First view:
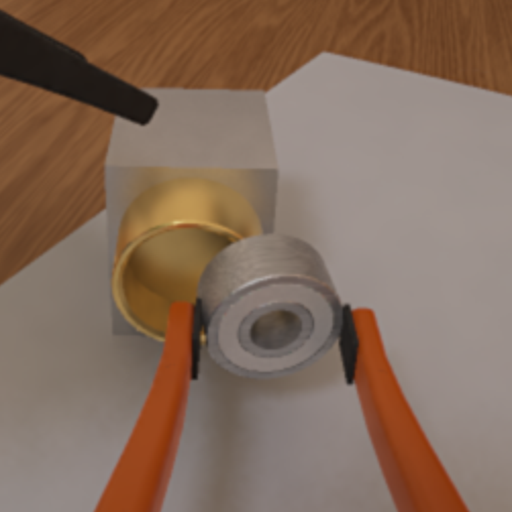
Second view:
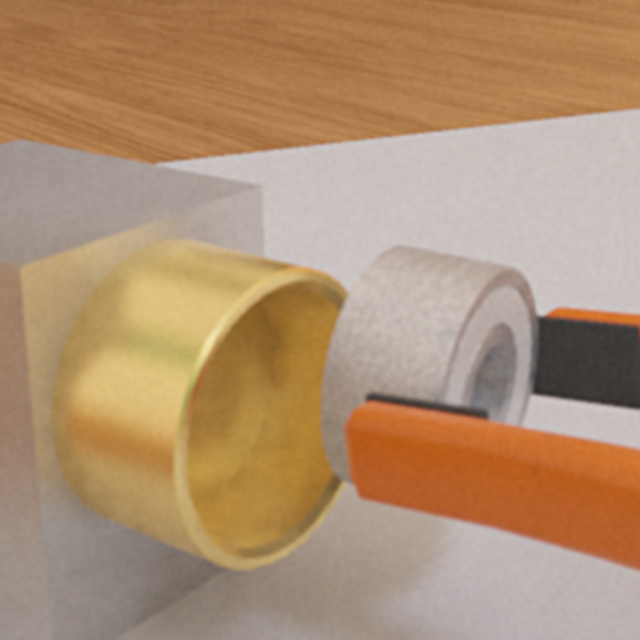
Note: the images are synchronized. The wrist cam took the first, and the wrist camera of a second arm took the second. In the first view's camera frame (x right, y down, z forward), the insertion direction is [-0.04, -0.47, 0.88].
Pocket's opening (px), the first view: (189, 287)
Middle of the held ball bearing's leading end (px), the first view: (262, 288)
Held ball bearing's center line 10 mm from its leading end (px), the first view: (272, 319)
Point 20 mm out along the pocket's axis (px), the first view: (188, 350)
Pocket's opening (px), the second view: (283, 419)
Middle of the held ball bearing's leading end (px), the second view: (382, 364)
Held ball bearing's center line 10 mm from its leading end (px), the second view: (463, 385)
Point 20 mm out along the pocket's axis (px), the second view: (442, 469)
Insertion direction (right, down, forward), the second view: [-0.77, -0.16, 0.61]
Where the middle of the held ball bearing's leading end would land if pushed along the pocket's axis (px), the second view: (367, 360)
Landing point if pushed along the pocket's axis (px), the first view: (262, 282)

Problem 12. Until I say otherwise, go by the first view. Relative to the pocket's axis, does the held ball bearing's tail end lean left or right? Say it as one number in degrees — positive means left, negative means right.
-7

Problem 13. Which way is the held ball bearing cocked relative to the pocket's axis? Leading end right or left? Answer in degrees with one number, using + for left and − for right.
7

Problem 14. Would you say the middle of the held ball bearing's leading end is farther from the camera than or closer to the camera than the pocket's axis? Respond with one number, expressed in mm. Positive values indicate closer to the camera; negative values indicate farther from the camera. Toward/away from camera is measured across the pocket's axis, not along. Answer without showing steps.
1

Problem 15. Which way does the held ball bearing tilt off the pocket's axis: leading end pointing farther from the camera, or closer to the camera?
Closer

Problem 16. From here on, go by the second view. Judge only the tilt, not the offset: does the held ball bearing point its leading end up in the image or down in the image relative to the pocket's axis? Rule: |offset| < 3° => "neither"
neither
